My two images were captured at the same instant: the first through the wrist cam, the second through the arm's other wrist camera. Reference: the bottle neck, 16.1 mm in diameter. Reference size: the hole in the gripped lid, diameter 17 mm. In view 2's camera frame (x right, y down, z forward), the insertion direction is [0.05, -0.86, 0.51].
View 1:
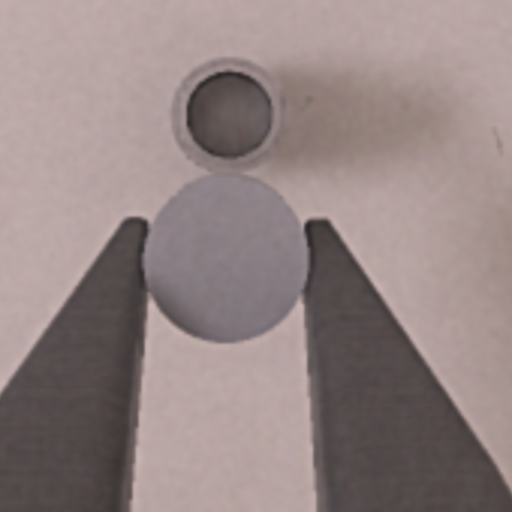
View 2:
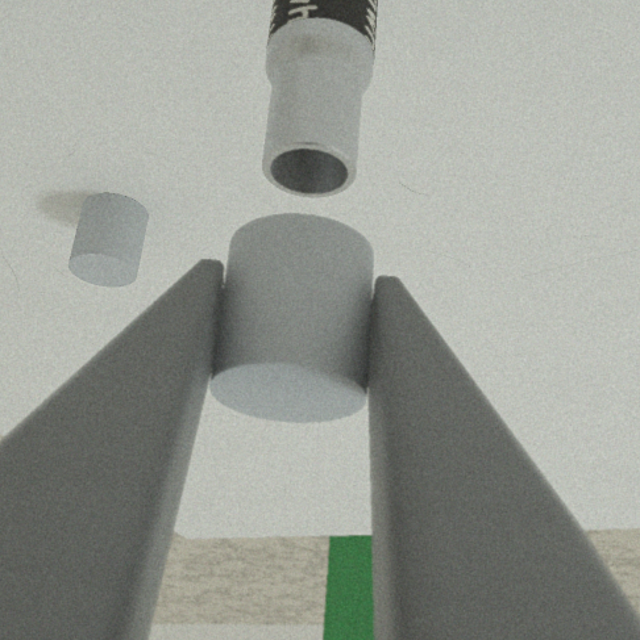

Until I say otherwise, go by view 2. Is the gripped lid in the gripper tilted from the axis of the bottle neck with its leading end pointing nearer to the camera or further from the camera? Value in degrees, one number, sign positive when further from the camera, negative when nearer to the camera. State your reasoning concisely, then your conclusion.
Leading end at x=302, y=251
20 mm back along its center line: x=289, y=385
If it were straight, that would be at x=289, y=385
The difference has a component of 0.0 px further from the camera
At about 2.98 px/mm, that's 0.0 / 2.98 = 0.0 mm
Its rear end leans asin(0.0 / 20) = 0° that way
Answer: 0
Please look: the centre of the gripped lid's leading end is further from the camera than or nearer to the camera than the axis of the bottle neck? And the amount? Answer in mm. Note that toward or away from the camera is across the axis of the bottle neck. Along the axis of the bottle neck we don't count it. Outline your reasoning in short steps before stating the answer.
Leading end at x=302, y=251, bottle neck at x=309, y=172
Gap along the axis ≈ 25.9 mm
Pushed straight on, it lands at x=316, y=104
Its miss has a component of 67.5 px nearer to the camera
Scale that way ≈ 3.78 px/mm
Offset = 67.5 / 3.78 = 17.9 mm
Answer: Nearer, 17.9 mm
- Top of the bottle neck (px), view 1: x=229, y=114
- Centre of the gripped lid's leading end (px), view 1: x=226, y=246
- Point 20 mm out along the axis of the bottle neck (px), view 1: x=229, y=113
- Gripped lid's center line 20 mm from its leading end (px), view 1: x=226, y=259
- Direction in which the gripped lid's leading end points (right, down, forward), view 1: [-0.06, 0.04, 1.00]
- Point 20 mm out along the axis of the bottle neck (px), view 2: x=298, y=275
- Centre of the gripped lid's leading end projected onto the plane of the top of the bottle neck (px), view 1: x=226, y=233
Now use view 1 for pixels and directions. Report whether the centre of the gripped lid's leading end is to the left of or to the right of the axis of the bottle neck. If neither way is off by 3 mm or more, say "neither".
neither
